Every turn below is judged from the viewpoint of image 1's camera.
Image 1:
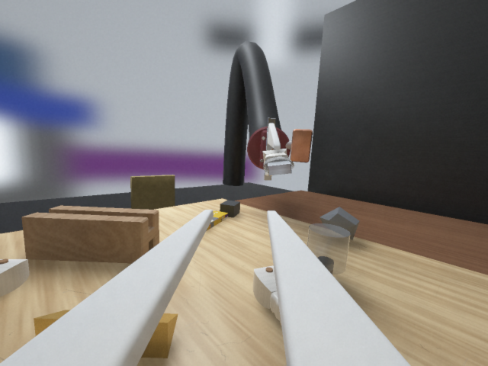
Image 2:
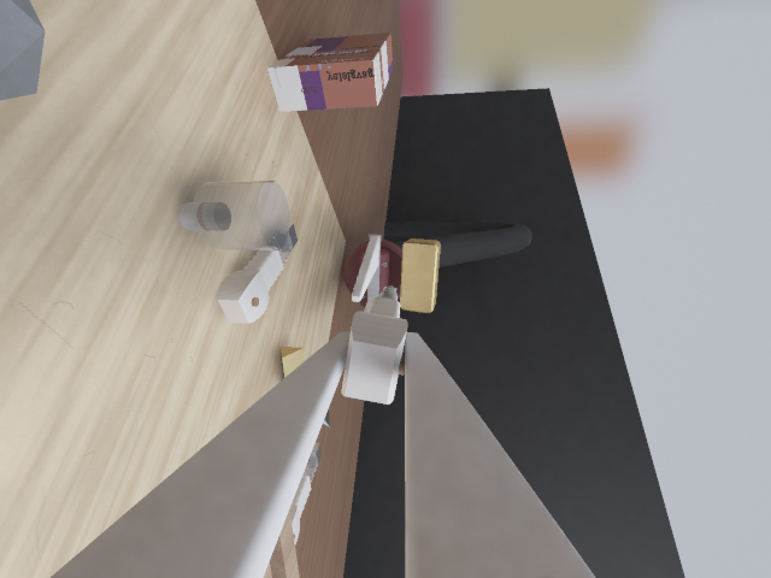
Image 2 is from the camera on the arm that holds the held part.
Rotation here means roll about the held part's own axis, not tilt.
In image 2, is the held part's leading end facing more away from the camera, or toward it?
Away
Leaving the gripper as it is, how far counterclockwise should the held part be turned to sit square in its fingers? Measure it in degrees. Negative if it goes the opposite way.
-10
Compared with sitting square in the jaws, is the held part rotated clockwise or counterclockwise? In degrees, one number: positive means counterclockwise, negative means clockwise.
10
